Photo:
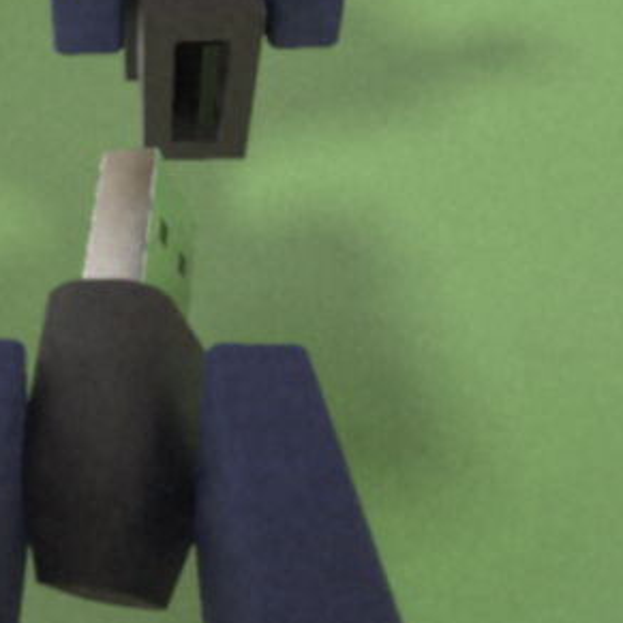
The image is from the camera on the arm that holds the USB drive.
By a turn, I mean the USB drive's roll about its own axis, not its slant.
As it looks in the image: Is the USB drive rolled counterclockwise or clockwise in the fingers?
counterclockwise

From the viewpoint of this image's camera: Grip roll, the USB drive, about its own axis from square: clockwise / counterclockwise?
counterclockwise

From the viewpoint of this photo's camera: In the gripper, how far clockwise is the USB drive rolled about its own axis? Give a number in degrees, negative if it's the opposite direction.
-20
